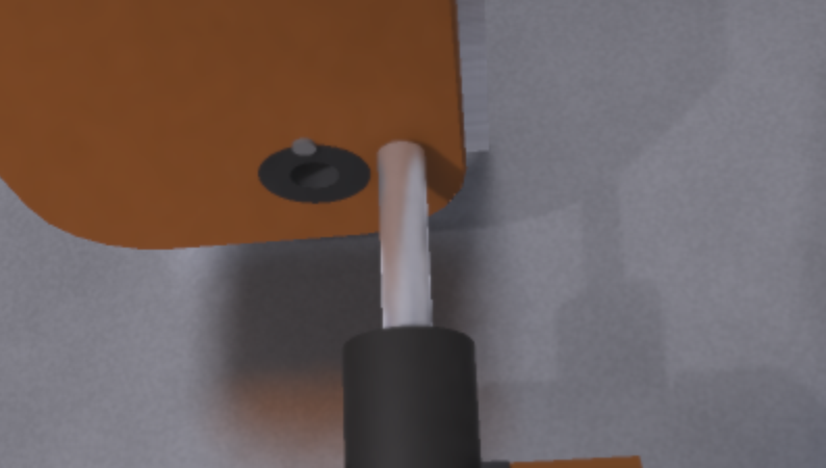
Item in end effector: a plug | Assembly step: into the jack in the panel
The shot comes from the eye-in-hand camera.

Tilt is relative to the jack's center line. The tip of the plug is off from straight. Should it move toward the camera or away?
away
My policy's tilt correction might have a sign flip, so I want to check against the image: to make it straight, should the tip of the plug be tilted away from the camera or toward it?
The tip should be tilted away from the camera.
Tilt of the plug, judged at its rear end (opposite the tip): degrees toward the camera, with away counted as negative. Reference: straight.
-2°
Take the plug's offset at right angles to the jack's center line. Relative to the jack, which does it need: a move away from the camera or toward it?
away
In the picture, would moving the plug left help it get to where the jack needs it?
Yes
